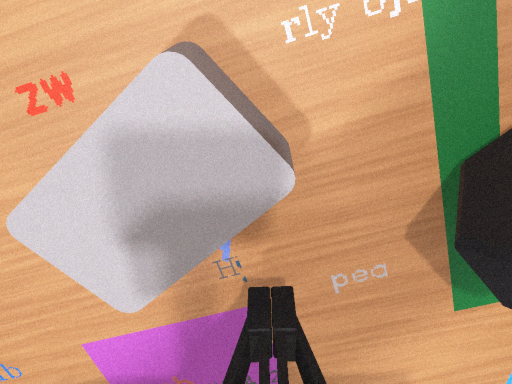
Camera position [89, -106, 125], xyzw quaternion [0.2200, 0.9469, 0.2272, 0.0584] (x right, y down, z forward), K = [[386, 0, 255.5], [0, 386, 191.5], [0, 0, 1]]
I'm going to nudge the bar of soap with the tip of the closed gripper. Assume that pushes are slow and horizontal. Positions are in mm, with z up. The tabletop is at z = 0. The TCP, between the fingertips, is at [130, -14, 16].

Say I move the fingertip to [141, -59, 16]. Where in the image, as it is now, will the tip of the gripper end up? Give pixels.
[180, 215]

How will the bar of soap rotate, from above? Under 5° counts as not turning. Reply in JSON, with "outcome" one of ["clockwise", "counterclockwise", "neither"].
{"outcome": "neither"}

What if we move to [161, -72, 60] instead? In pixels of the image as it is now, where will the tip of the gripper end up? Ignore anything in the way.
[38, 305]
